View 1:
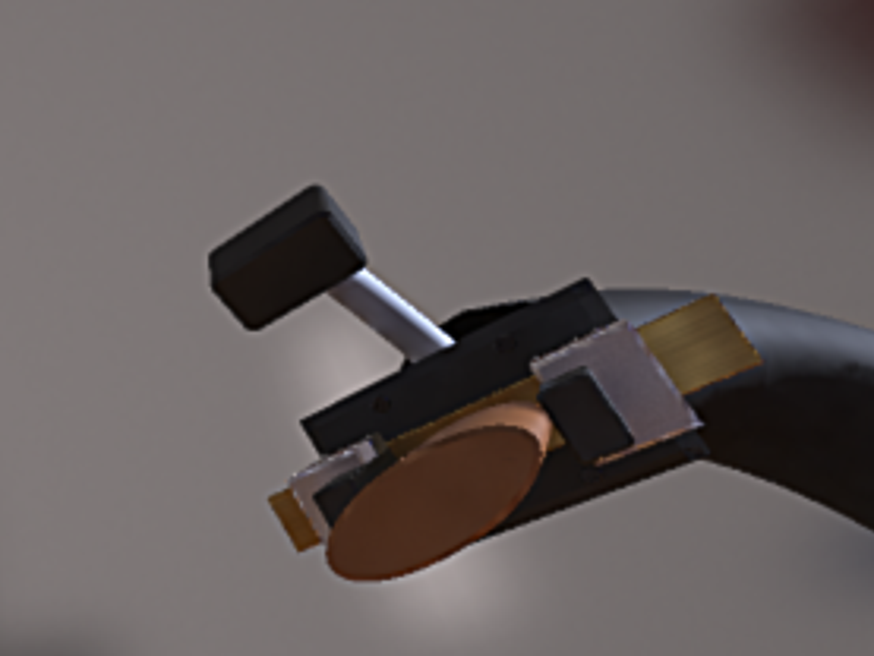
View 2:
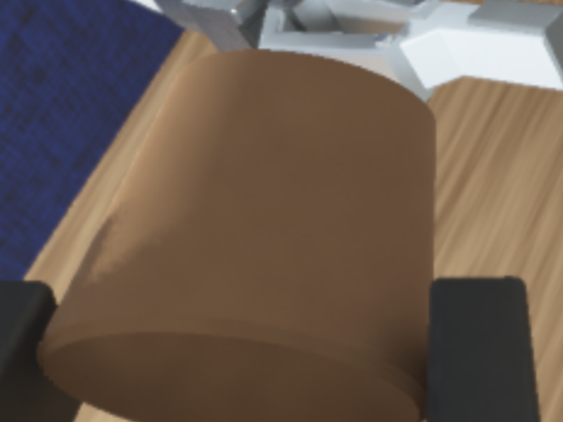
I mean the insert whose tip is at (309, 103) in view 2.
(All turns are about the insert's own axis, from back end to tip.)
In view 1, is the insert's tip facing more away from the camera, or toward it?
Toward
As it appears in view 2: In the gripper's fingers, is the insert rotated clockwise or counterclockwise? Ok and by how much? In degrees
12° clockwise
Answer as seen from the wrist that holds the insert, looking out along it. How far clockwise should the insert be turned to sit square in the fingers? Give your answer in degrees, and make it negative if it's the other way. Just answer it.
-12
